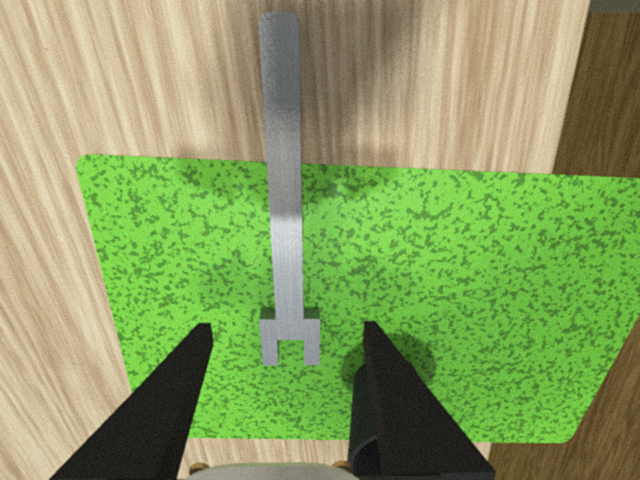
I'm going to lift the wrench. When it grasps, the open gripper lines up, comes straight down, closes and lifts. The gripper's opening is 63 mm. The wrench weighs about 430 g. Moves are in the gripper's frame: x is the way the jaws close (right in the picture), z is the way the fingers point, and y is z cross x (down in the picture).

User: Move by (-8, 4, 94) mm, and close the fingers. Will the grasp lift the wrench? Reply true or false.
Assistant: true
